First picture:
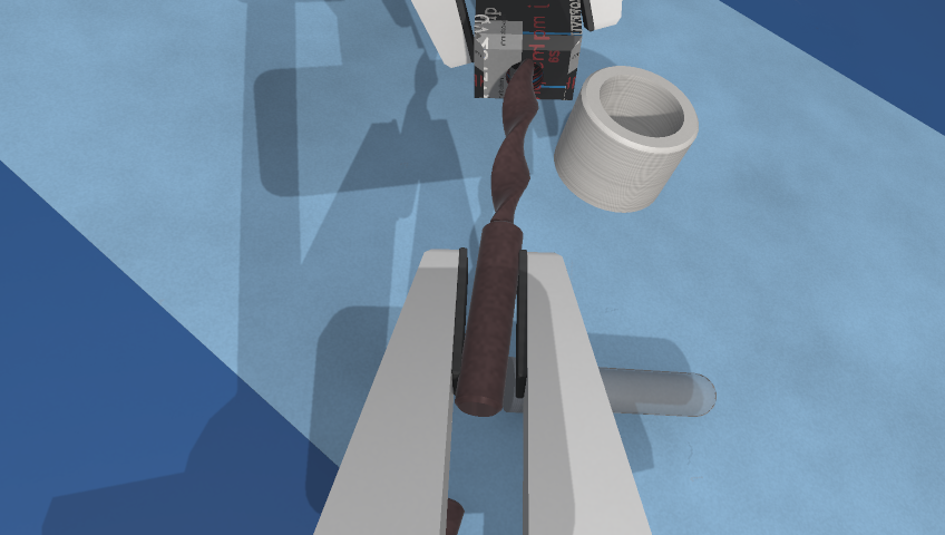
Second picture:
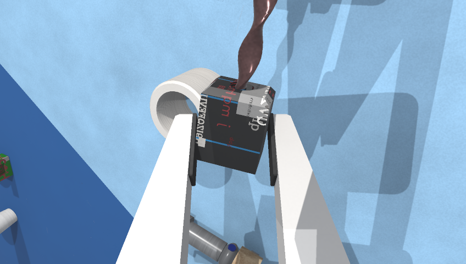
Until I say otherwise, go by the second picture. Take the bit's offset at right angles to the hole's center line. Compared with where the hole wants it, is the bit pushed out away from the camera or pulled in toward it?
Pulled in
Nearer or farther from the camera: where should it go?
farther
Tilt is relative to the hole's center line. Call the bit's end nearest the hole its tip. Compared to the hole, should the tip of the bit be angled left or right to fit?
Right.
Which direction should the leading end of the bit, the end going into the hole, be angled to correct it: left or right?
right
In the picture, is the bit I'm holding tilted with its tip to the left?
Yes
